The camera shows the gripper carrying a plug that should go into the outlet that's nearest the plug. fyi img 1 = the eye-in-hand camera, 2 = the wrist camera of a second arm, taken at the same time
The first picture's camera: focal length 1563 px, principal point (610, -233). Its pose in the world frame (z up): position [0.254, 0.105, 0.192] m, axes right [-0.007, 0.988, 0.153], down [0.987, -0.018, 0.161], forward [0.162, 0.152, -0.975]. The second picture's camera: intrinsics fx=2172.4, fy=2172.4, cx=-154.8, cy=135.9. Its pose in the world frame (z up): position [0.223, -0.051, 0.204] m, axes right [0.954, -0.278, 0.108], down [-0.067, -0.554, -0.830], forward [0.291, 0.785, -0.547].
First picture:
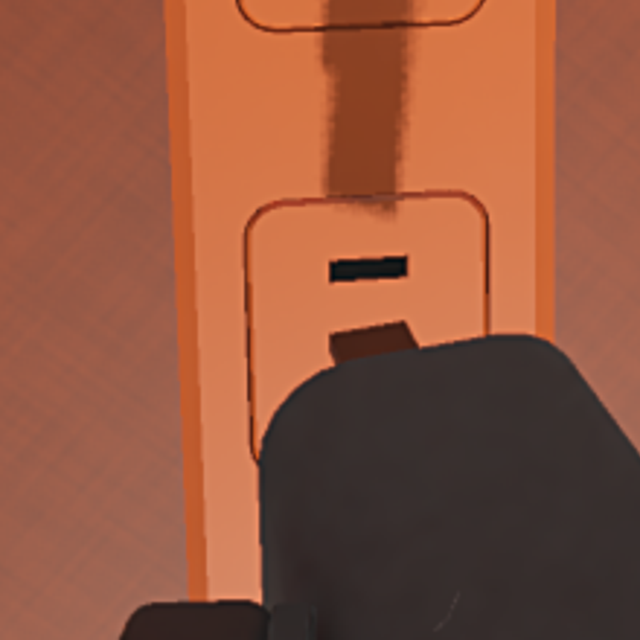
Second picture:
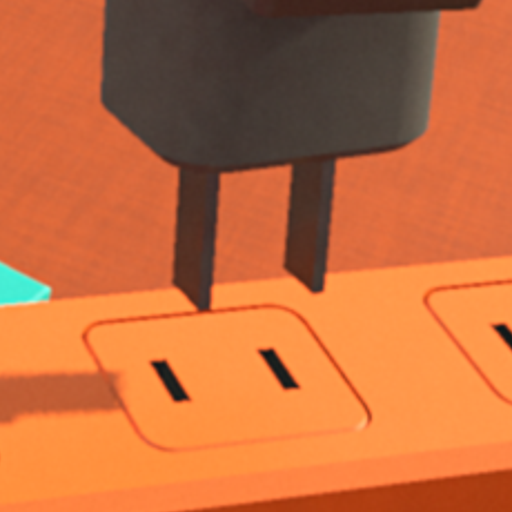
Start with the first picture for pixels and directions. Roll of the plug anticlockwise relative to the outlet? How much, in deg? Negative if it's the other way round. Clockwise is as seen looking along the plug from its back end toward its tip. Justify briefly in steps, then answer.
Across its tip, its midline runs from (329, 414) to (405, 400)
Matched to the outlet, that would run from (329, 414) to (405, 400)
So it's rolled about 0°
=> 0
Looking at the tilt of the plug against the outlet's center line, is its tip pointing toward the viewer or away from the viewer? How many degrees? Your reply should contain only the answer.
3° away
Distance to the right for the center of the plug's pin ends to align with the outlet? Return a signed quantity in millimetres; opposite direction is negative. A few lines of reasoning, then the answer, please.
Tip at (368, 407), outlet at (369, 336)
Gap along the axis ≈ 11.3 mm
Pushed straight in, it lands at (367, 336)
Its miss has a component of 1.8 px to the left
Scale that way ≈ 11.43 px/mm
Offset = 1.8 / 11.43 = 0.2 mm
=> 0.2
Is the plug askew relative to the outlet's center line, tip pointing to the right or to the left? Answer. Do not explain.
left
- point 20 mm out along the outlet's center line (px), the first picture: (370, 471)
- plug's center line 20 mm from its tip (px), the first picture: (429, 545)
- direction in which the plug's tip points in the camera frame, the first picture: [-0.36, -0.10, 0.93]
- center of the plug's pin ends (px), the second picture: (247, 291)
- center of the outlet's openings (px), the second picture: (224, 374)
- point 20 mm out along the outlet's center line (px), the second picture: (265, 221)
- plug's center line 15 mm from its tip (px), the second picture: (257, 156)
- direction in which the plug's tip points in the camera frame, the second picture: [0.00, 0.92, 0.38]
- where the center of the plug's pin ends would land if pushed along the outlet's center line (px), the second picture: (225, 375)
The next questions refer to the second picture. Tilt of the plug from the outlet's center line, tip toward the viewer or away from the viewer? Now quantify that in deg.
9° toward
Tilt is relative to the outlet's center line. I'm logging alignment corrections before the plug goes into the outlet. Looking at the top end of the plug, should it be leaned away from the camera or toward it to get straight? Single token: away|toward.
toward
